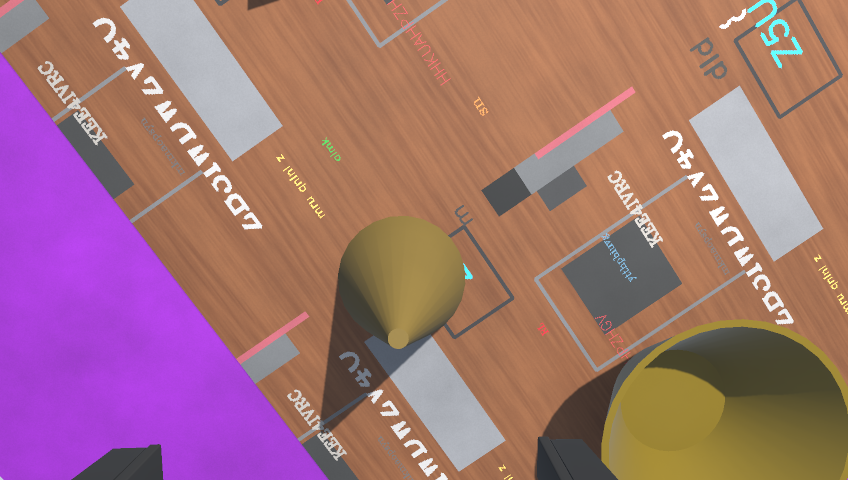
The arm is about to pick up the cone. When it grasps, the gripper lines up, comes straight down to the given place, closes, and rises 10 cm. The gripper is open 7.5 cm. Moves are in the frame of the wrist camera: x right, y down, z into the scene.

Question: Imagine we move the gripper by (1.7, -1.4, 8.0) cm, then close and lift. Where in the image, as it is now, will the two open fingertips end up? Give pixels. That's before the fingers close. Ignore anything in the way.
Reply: (329, 323) and (533, 321)

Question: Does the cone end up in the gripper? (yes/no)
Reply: yes
